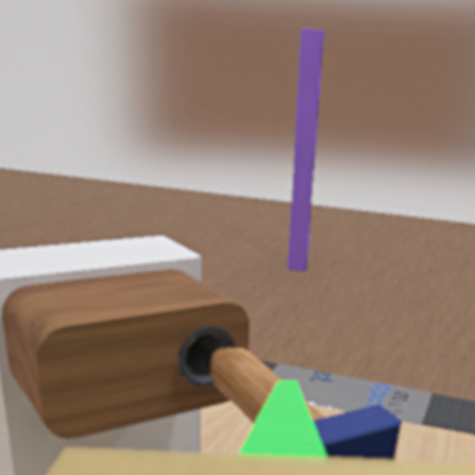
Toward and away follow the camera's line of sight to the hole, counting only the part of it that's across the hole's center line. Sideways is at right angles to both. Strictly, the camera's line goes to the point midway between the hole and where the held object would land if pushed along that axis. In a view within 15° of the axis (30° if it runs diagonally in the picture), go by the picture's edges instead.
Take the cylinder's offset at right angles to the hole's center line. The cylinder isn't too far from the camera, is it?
Yes, it is.

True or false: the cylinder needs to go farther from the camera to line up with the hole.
False

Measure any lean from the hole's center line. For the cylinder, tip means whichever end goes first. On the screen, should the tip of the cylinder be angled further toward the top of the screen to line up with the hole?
No

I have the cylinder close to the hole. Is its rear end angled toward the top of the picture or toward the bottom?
Bottom

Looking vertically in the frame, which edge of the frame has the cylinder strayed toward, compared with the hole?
The top edge

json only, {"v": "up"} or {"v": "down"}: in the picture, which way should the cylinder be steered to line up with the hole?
{"v": "down"}
